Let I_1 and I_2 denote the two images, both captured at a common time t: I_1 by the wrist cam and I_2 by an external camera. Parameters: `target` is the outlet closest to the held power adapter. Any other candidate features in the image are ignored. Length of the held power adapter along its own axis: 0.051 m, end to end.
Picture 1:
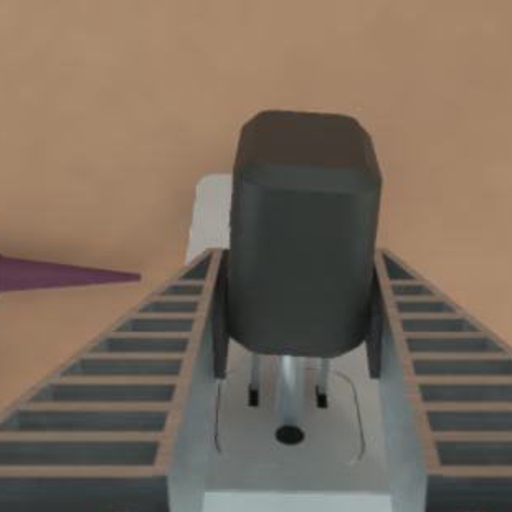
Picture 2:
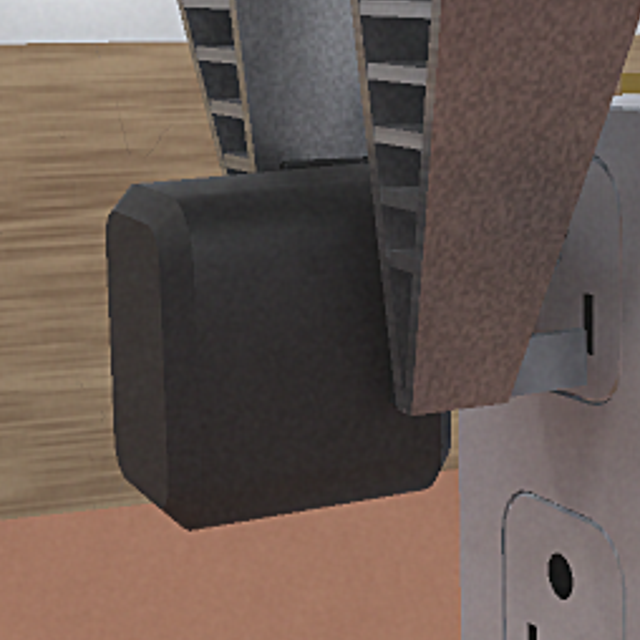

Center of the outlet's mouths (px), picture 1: [288, 413]
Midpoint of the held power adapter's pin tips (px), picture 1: [287, 399]
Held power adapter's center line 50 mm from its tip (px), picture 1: [307, 142]
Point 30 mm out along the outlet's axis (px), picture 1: [299, 268]
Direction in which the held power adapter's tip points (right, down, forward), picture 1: [-0.07, 0.93, 0.37]
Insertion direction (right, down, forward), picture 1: [-0.06, 0.91, 0.41]
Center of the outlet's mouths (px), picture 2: [556, 271]
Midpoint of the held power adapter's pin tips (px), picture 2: [553, 300]
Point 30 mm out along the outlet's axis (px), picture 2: [322, 290]
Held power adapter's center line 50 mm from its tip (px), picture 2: [144, 354]
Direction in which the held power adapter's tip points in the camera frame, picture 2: [0.92, -0.06, 0.38]
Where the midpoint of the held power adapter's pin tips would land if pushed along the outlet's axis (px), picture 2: [557, 300]
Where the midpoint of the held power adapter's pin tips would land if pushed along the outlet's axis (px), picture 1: [287, 402]
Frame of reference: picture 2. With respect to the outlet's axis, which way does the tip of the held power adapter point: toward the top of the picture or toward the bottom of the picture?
Up
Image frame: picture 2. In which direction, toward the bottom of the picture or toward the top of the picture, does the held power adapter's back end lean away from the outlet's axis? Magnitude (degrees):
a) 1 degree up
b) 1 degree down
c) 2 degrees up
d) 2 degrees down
d
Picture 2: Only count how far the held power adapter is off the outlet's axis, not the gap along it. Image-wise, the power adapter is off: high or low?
Low
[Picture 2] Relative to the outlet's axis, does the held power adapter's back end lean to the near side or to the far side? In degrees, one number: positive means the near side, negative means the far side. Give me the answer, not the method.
-1
